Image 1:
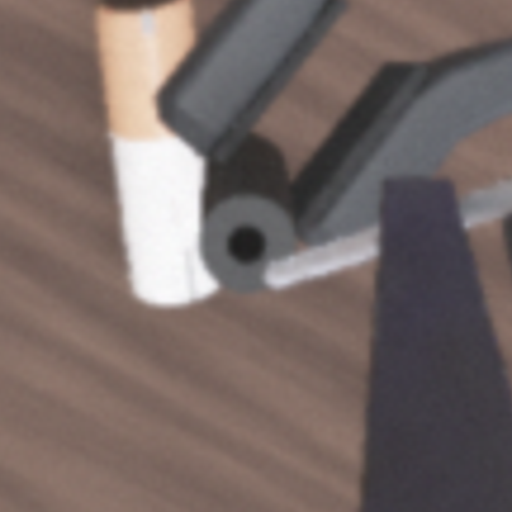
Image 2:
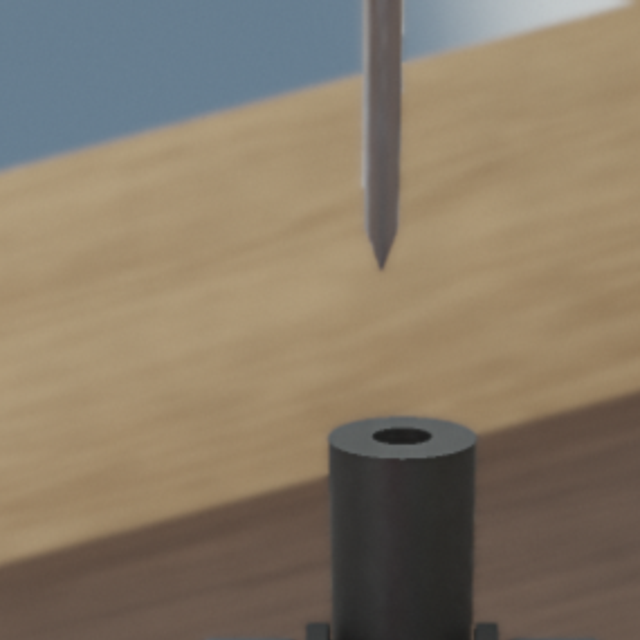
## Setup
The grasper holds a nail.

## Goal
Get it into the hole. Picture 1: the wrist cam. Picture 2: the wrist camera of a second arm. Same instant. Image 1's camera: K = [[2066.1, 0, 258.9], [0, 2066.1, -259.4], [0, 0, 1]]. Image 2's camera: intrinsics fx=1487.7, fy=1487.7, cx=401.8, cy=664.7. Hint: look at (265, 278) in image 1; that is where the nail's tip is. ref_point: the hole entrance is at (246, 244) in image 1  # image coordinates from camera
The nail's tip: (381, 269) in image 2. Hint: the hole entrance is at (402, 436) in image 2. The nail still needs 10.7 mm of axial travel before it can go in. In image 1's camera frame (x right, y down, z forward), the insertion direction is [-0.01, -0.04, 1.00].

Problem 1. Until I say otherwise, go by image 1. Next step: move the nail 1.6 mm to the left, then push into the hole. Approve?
No. Swing the nail's back end 18° to the left and 22° away from the viewer, pivoting on its tip. Then make that move, and guide it straight in.
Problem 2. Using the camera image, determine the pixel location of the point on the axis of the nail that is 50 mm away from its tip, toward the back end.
(483, 205)
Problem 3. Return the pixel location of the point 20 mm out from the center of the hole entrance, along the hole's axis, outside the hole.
(248, 309)
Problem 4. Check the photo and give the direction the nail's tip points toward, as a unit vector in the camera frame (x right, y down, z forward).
[-0.31, 0.34, 0.89]
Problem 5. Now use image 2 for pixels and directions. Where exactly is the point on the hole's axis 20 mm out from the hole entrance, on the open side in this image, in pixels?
(402, 106)
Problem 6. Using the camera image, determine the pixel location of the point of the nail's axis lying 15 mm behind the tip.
(383, 40)
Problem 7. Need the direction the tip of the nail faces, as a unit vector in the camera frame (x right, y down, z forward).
[-0.02, 0.59, 0.81]
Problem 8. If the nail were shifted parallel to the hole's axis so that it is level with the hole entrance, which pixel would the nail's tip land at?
(382, 440)
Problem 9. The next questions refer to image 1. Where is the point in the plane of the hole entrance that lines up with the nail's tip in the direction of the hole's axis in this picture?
(263, 244)
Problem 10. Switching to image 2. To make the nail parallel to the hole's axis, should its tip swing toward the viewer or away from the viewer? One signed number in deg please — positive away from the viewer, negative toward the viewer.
-28
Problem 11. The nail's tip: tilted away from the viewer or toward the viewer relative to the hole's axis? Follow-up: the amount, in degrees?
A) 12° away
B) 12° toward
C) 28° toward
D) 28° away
D
